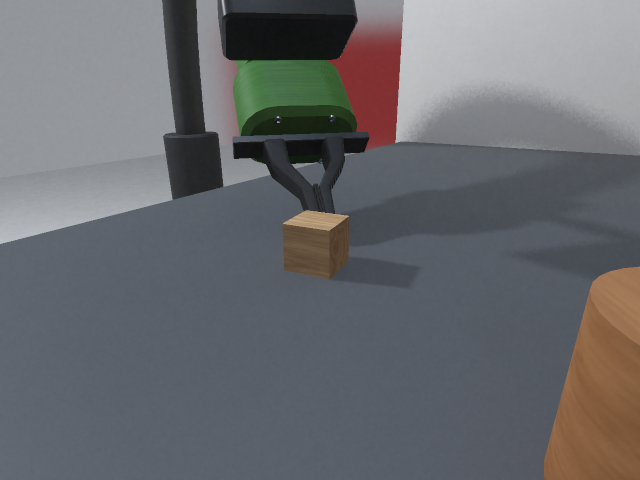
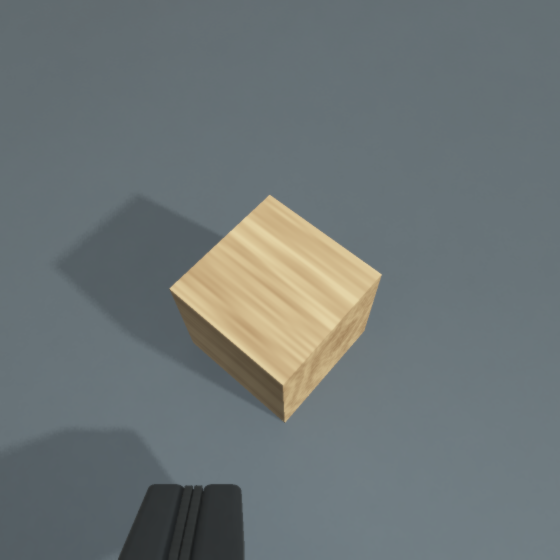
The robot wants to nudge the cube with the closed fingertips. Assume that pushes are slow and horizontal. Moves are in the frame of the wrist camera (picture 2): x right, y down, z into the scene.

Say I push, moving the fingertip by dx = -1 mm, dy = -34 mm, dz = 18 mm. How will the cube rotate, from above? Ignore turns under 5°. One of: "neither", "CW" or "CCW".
CW

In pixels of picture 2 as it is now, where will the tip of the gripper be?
(207, 289)
